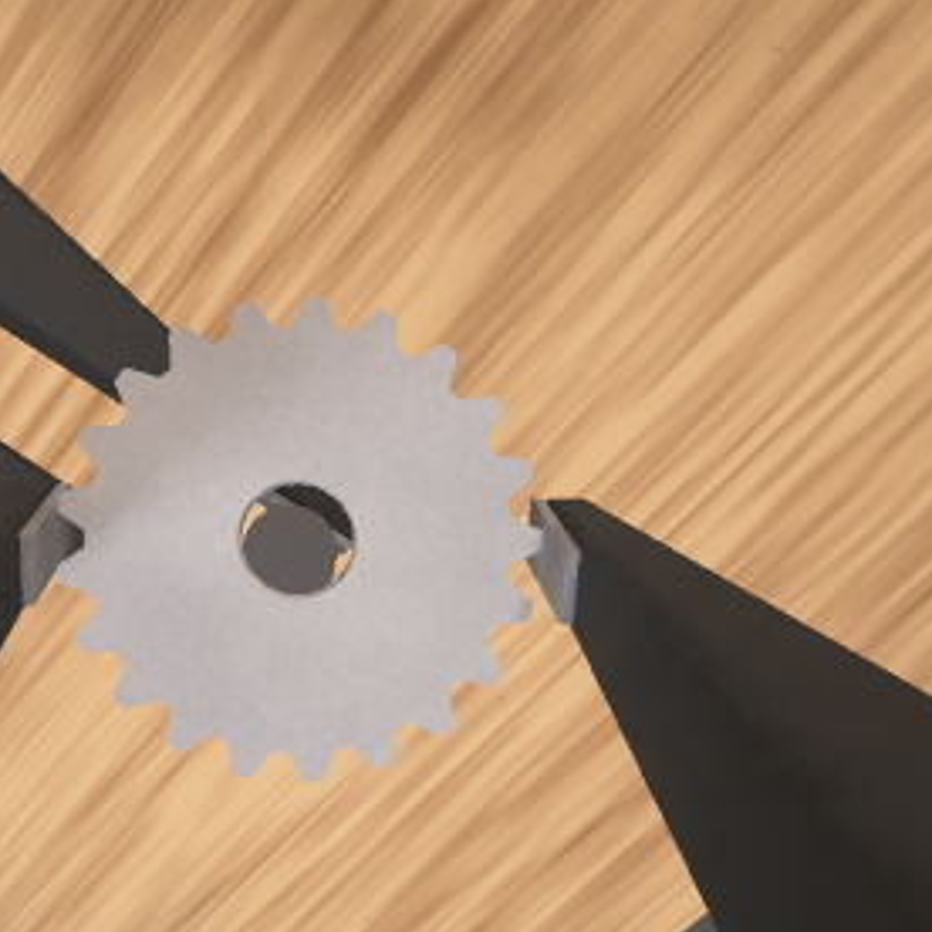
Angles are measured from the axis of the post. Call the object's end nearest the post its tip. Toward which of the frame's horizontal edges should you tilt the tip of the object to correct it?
Toward the bottom edge
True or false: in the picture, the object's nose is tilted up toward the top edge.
True
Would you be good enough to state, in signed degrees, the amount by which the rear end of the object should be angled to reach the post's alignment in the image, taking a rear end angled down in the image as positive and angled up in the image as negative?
-12°
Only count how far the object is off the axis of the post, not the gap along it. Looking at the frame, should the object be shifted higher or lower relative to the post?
Higher
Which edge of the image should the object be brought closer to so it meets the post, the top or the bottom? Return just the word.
top
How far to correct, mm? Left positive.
1 mm
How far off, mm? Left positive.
-1 mm
